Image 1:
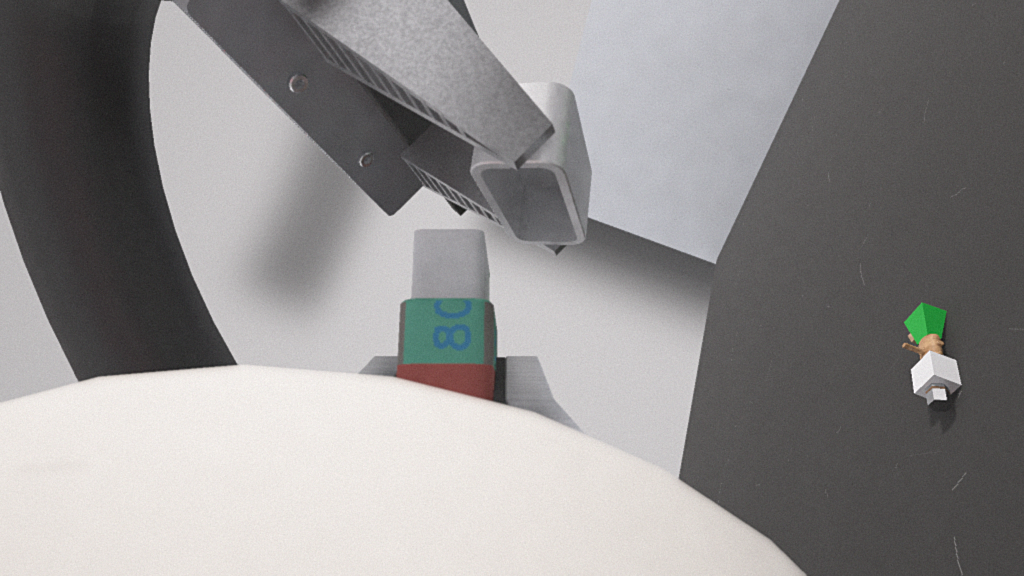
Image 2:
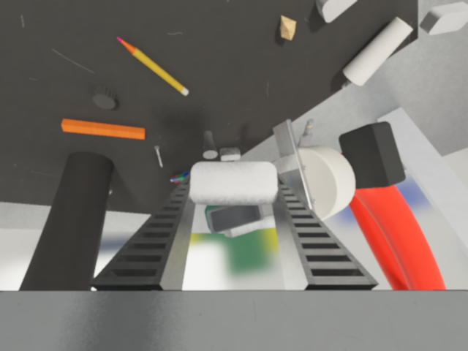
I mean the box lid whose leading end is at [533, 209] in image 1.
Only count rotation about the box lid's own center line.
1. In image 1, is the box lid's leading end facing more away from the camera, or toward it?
toward
